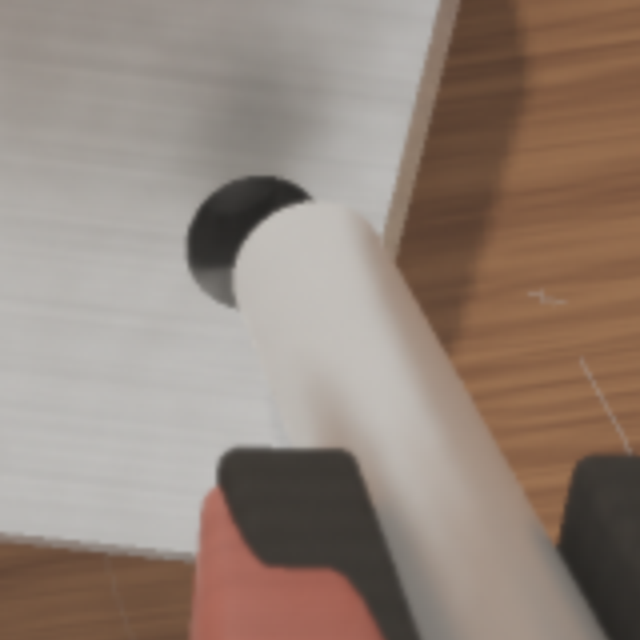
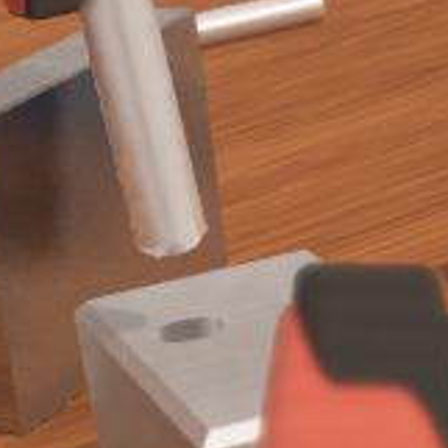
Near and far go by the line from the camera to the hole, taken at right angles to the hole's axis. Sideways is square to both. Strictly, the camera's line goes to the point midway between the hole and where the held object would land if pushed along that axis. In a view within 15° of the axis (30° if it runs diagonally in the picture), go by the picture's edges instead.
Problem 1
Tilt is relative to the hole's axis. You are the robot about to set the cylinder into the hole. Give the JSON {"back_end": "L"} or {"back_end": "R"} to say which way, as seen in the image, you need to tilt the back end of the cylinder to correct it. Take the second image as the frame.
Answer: {"back_end": "R"}
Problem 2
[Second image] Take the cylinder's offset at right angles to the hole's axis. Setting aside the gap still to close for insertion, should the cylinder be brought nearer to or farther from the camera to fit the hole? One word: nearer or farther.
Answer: farther
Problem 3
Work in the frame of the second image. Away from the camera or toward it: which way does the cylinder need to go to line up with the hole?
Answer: away
